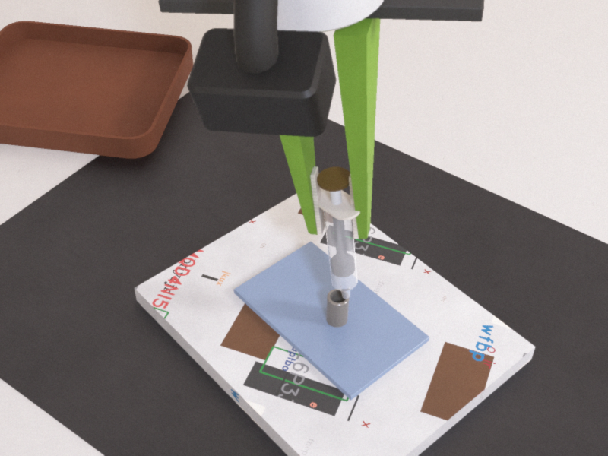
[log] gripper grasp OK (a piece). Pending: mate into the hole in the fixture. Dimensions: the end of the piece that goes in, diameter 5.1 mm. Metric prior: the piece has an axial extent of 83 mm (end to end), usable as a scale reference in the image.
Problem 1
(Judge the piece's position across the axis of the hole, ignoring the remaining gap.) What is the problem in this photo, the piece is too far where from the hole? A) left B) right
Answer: B
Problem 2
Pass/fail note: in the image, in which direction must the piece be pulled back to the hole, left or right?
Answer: Left
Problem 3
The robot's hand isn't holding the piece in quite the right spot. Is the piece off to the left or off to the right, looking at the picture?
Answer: It's off to the right.
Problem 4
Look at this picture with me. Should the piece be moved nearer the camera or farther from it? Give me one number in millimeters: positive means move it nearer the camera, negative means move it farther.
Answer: -1.9 mm
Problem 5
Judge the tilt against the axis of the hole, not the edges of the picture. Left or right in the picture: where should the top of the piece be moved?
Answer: Right
